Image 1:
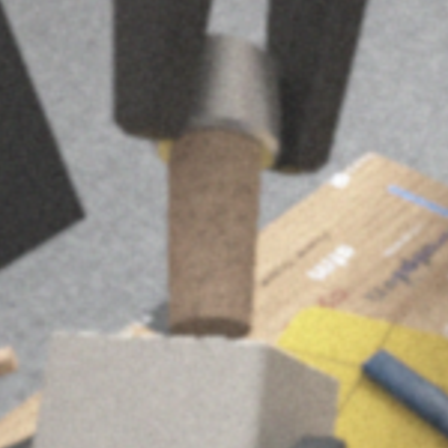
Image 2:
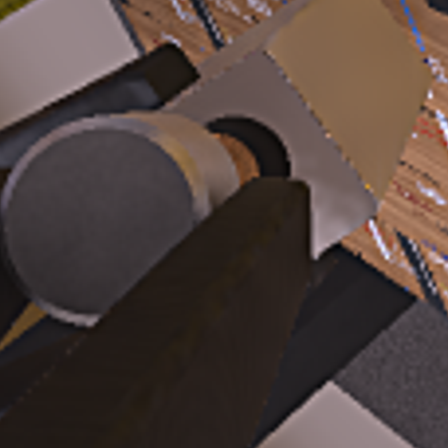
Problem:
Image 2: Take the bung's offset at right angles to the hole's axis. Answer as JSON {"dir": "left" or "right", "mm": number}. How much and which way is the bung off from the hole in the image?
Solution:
{"dir": "left", "mm": 2}

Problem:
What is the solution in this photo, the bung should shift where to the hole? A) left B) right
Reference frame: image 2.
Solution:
B

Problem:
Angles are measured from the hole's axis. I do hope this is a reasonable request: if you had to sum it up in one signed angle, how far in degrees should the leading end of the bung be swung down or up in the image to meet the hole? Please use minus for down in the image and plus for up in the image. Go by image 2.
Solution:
+13.8°

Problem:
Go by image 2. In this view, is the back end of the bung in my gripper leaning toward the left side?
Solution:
No

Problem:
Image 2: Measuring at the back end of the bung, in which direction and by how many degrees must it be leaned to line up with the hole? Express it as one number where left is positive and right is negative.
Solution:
+3.1°
